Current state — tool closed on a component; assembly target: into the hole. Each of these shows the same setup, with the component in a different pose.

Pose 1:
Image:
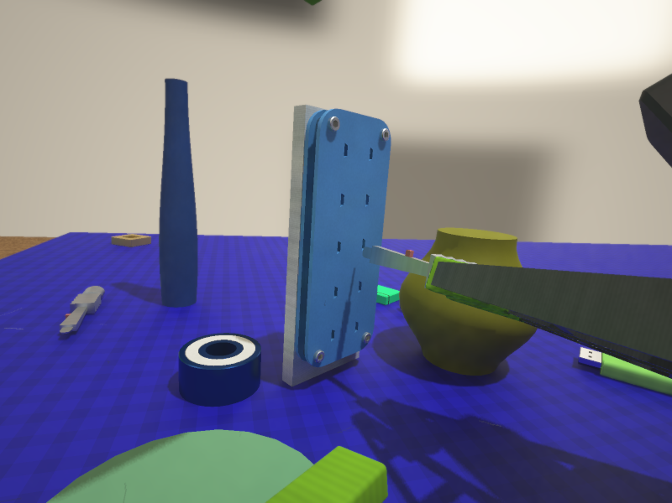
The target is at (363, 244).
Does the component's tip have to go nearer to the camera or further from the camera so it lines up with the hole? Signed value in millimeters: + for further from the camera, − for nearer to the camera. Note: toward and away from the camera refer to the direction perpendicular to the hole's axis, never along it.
3
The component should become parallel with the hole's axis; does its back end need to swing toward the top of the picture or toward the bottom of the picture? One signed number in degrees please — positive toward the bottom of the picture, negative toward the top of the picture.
-2
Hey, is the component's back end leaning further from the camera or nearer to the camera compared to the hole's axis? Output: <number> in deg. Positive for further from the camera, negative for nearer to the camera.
-4
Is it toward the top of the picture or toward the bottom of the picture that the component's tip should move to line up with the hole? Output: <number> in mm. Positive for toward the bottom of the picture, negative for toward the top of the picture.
-3
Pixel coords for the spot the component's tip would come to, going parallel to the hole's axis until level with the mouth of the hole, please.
(357, 250)
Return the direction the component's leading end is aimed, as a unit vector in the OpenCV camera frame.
[-0.65, -0.20, 0.74]

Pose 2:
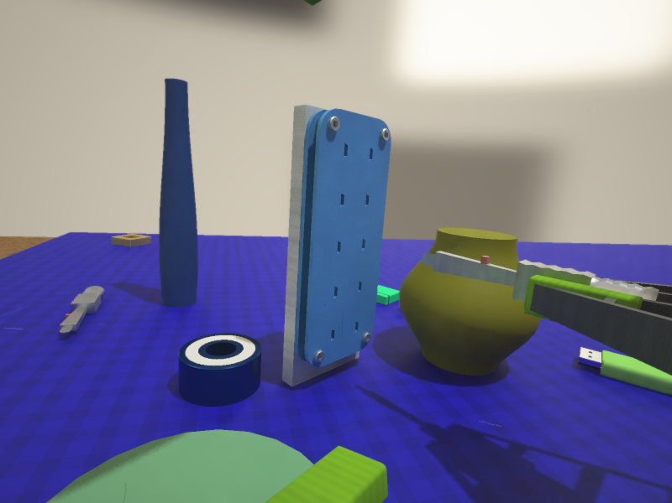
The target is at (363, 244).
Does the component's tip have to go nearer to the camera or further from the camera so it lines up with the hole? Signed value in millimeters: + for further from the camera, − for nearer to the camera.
0
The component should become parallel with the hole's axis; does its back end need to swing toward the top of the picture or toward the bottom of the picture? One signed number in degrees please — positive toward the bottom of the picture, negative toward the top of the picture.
0
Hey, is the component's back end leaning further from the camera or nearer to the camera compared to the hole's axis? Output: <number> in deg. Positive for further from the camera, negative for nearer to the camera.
0
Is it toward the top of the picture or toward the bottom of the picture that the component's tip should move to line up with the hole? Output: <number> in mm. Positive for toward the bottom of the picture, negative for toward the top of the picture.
0
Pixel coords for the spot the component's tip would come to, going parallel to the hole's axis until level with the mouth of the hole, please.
(363, 244)
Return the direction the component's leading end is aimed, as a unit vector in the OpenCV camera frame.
[-0.71, -0.18, 0.68]

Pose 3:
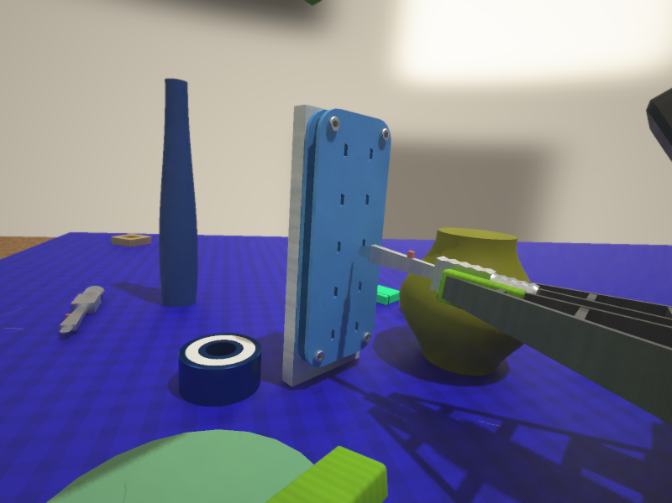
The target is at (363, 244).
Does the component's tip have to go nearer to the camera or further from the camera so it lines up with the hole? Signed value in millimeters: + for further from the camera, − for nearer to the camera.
5
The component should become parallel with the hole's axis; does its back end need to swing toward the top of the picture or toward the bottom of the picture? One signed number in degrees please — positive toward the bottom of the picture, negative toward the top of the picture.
-3
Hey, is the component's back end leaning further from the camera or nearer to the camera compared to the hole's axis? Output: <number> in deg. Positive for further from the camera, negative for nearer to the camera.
7
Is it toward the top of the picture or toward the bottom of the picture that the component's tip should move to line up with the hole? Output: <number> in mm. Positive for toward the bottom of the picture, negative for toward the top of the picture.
-2
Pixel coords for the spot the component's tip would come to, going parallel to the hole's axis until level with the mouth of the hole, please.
(355, 248)
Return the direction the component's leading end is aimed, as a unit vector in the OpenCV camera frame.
[-0.77, -0.24, 0.59]

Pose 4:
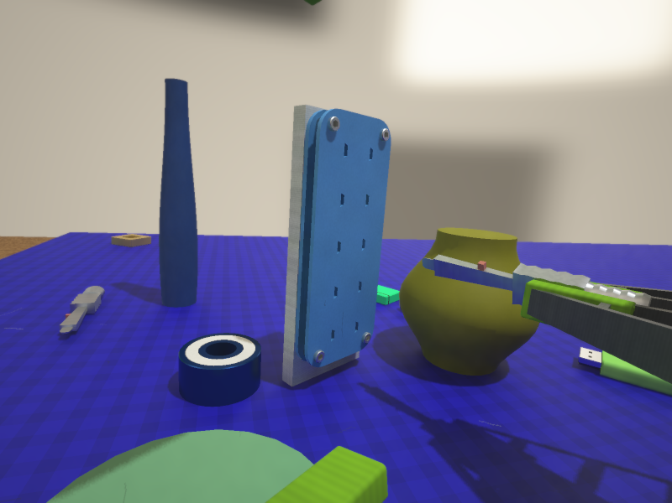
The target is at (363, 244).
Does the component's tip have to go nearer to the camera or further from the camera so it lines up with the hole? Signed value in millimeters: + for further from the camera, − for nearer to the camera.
-3
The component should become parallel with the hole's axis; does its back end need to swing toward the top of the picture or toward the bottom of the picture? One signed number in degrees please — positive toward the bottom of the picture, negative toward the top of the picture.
0
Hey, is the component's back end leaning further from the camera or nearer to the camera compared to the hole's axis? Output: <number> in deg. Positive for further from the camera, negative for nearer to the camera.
0
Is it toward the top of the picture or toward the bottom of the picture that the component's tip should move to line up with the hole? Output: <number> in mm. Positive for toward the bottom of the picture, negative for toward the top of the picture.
-1
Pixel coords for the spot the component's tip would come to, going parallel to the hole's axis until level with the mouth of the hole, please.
(367, 248)
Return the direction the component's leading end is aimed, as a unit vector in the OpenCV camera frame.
[-0.71, -0.18, 0.68]

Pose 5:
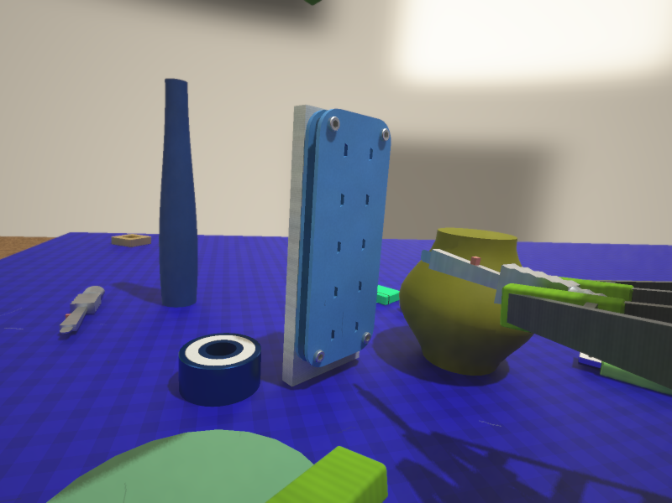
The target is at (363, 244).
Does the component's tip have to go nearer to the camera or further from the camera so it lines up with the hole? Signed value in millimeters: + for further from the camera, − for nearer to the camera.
0
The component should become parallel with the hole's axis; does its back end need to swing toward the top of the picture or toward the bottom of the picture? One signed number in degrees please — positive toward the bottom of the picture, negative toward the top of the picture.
-5
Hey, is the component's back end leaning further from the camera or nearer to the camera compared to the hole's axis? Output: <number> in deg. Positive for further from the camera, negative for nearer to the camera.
-12
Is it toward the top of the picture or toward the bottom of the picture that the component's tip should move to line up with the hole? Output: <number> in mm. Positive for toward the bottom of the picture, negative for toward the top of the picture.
1
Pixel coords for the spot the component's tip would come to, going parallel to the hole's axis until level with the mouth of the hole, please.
(364, 241)
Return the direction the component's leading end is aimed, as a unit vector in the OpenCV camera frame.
[-0.53, -0.24, 0.81]

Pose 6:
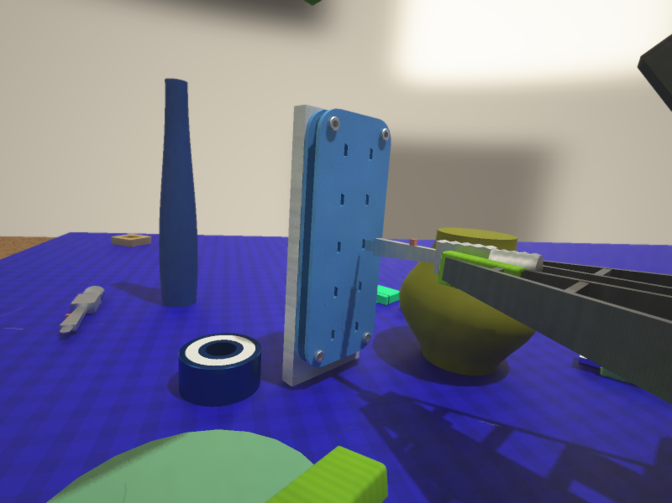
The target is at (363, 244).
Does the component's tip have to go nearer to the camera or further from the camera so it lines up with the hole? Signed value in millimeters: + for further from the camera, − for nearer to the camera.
1
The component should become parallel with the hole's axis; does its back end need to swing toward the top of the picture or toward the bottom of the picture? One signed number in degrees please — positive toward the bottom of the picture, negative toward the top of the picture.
3
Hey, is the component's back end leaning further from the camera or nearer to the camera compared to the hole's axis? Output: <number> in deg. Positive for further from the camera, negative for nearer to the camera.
-1
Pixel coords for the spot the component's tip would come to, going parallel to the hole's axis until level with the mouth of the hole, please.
(361, 244)
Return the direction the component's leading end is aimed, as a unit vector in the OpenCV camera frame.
[-0.71, -0.13, 0.69]

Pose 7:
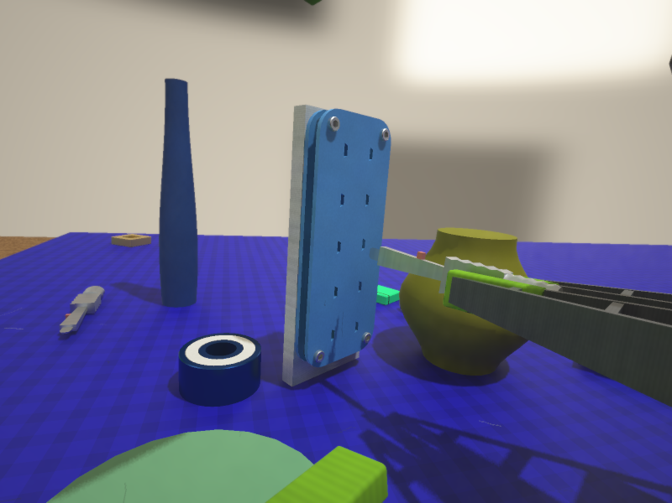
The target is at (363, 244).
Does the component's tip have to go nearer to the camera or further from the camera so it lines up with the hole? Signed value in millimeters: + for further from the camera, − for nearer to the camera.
8
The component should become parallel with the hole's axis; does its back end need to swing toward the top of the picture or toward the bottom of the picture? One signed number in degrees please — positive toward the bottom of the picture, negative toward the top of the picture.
-2
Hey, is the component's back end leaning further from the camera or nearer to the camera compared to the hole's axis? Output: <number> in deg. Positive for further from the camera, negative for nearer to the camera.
-3
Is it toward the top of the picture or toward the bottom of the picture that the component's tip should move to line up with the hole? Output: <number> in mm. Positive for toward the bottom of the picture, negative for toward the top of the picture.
-2
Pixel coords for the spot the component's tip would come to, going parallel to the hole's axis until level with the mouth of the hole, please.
(349, 247)
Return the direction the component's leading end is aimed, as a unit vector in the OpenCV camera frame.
[-0.66, -0.21, 0.72]

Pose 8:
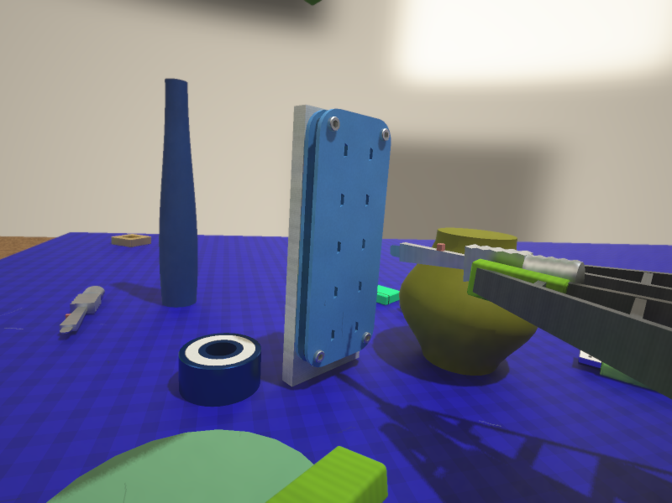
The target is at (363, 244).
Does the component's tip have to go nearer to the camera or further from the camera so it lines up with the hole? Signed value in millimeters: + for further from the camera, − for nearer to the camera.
-1
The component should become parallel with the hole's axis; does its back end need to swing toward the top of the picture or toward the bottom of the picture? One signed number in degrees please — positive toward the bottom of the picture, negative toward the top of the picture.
3
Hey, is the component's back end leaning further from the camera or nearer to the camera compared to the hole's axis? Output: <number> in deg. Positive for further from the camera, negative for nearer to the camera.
-5
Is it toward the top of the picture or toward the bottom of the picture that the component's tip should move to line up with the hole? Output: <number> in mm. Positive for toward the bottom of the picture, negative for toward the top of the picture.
0
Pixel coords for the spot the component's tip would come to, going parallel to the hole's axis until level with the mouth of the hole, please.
(365, 244)
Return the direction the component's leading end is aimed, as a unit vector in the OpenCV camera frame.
[-0.65, -0.13, 0.75]
